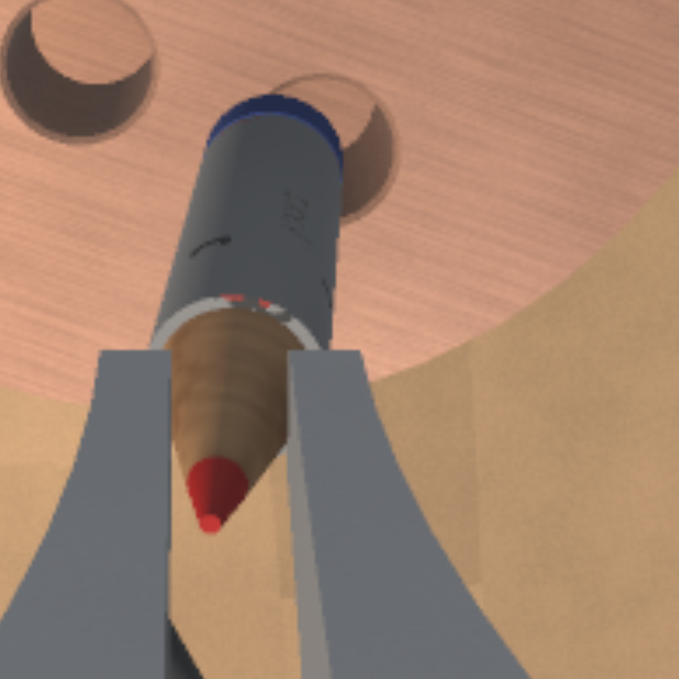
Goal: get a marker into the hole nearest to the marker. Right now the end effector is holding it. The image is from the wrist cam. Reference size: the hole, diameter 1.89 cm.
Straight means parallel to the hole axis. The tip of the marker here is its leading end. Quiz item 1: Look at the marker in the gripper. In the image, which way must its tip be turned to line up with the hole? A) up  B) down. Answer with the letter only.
B
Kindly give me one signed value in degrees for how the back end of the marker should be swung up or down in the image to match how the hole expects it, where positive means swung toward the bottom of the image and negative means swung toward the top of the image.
-5°
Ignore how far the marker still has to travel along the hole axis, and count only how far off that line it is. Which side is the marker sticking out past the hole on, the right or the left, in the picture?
left
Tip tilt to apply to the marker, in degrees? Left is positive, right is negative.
+5°
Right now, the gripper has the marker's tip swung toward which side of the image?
Right
